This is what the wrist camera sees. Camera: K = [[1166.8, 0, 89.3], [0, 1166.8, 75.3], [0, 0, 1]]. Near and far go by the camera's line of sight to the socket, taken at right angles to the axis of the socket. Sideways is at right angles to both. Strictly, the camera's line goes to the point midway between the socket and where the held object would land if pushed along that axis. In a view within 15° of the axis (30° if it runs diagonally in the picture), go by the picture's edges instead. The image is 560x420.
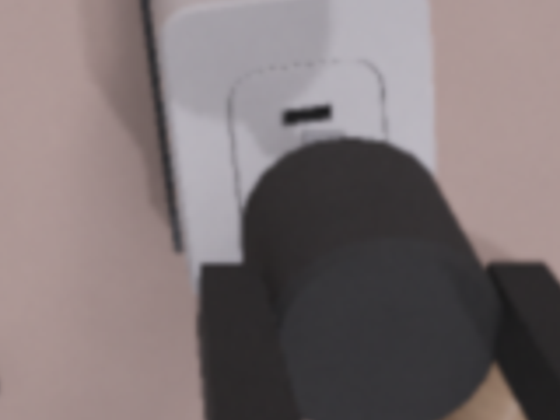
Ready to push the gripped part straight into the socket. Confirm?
Not yet. Turn the gripped part 9° counterclockwise, as seen from its rear end. Then push it straight in.

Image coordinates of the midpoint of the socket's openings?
(309, 152)

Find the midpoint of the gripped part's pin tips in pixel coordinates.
(318, 171)

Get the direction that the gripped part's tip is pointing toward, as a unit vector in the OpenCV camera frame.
[-0.01, -0.41, 0.91]

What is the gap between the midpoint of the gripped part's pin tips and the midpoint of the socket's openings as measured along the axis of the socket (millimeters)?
6.8 mm

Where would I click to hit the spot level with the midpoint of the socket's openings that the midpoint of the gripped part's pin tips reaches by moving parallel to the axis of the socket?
(309, 150)
